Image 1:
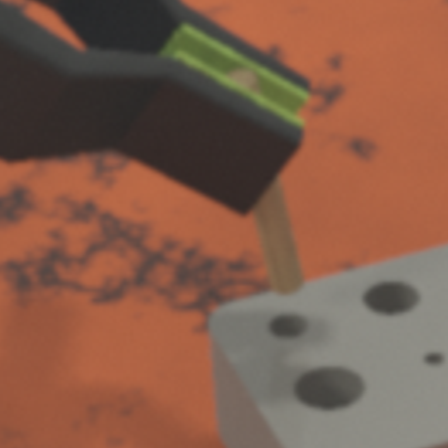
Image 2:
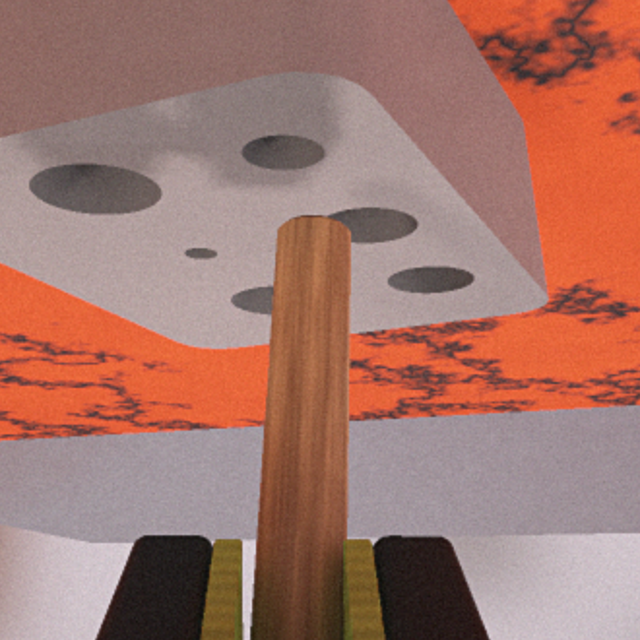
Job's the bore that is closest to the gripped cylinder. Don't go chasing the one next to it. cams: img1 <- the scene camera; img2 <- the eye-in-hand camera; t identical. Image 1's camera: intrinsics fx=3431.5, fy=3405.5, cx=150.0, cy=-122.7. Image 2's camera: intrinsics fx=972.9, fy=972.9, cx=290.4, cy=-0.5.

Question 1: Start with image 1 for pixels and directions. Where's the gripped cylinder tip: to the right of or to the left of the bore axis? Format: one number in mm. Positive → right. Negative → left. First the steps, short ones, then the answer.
Tip at (288, 285), bore at (288, 325)
Gap along the axis ≈ 7.1 mm
Pushed straight in, it lands at (290, 317)
Its miss has a component of 2.4 px right
Scale that way ≈ 5.52 px/mm
Offset = 2.4 / 5.52 = 0.4 mm
Answer: 0.4

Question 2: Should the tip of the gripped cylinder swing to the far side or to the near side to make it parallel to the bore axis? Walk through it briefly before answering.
If it were straight, the gripped cylinder would be seen about 54° from end-on
It's seen about 52° from end-on
Its back end leans 54 - 52 = 2° to the near side, so its tip points to the far side
Answer: Near side

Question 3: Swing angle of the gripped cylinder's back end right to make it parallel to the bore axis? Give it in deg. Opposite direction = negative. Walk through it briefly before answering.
Tip at (288, 285)
30 mm back along its center line: (256, 154)
If it were straight, that would be at (278, 148)
The difference has a component of 22.1 px left
At about 5.67 px/mm, that's 22.1 / 5.67 = 3.9 mm
Its back end leans asin(3.9 / 30) = 7° that way, so its tip points right
Answer: 7

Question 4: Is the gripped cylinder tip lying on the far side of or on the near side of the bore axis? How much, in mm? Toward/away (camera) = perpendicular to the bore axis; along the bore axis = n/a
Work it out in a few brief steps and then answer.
Image 1: tip at (288, 285), bore at (288, 325)
Image 2: tip at (314, 230), bore at (283, 153)
Let g be the gap along the axis, d the offset away from image 1's camera, and s the offset to the right in image 1
s ≈ 0.4 mm
In image 1 it looks 7.3 mm out along the axis: 0.8 g + 0.6 d = 7.3
In image 2 it looks 2.7 mm across the axis (right is positive): 0.99 d + 0.13 s = 2.7
Solving: g = 7.1 mm, d = 2.7 mm
Answer: 2.7 mm to the far side
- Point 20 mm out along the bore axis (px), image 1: (282, 235)
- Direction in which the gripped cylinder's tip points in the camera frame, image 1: [0.21, 0.84, 0.51]
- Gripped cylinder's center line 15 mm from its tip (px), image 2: (307, 412)
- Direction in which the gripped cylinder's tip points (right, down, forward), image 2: [0.05, -0.76, 0.65]
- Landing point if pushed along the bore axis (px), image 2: (313, 153)

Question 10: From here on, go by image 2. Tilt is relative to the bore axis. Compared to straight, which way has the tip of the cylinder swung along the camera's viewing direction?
Away from the camera

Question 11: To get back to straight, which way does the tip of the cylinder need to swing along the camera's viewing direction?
Toward the camera
